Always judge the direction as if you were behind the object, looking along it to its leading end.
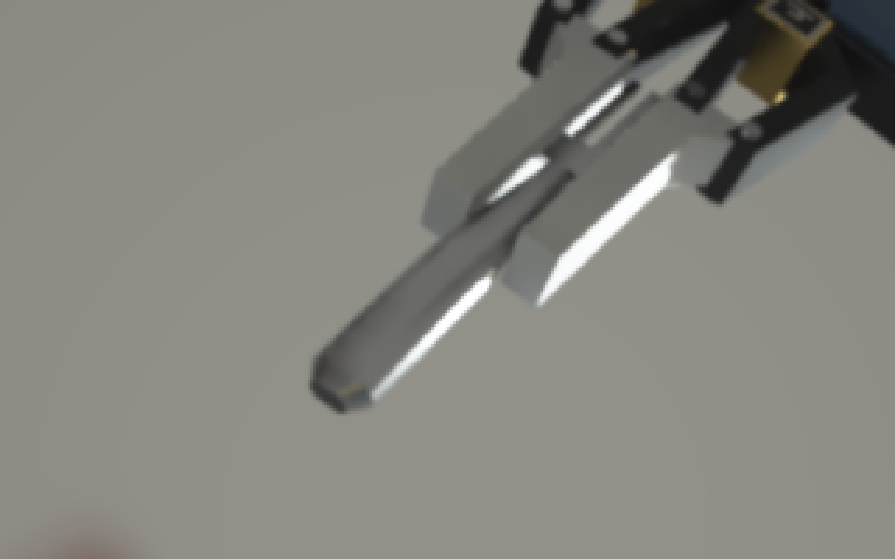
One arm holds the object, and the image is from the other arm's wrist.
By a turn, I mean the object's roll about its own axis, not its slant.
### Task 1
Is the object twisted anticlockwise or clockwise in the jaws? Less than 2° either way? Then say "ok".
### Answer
Clockwise

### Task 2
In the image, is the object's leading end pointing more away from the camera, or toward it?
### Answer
Toward
